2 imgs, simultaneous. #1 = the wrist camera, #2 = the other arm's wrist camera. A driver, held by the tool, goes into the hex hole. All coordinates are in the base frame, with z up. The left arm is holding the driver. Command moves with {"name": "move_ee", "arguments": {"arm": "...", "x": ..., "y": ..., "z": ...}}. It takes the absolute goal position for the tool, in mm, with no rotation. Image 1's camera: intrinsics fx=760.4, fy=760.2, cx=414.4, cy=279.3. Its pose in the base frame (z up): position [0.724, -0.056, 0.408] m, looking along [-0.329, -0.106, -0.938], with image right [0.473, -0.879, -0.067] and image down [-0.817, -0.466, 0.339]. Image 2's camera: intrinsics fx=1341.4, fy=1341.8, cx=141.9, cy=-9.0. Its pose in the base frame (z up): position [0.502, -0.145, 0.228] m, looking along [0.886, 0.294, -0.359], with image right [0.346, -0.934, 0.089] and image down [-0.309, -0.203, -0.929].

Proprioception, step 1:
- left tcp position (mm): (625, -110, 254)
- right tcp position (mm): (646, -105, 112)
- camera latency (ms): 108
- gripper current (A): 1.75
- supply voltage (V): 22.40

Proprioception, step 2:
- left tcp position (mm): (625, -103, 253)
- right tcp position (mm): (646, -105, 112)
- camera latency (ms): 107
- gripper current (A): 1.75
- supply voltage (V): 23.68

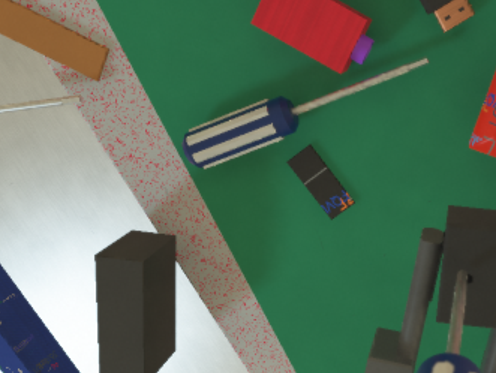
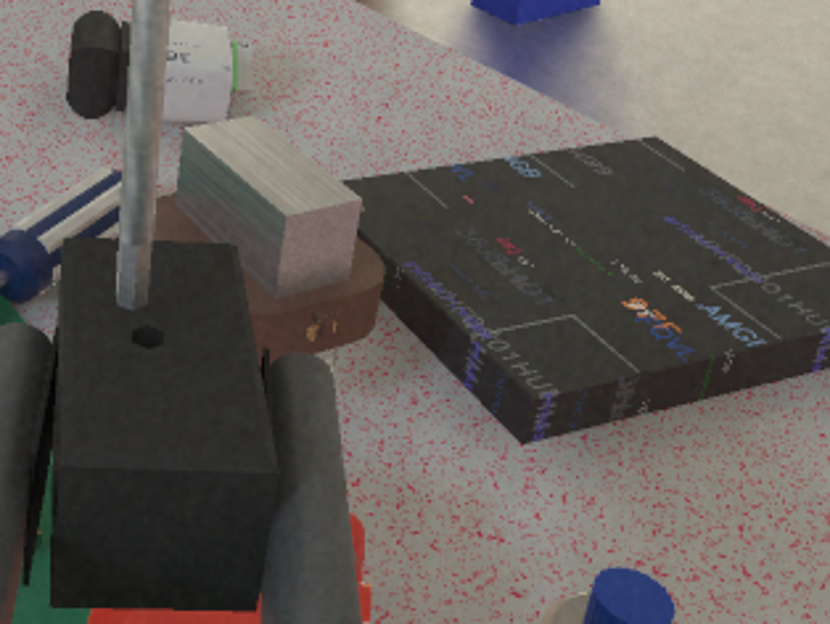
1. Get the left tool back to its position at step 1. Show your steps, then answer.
Now at (625, -103, 253)
Move by (0, -7, 1)
x: 625 + 0 = 625
y: -103 - 7 = -110
z: 253 + 1 = 254
So: {"name": "move_ee", "arguments": {"arm": "left", "x": 625, "y": -110, "z": 254}}
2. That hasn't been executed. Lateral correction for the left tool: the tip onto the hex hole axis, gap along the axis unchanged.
{"name": "move_ee", "arguments": {"arm": "left", "x": 623, "y": -106, "z": 253}}
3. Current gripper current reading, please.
1.75 A
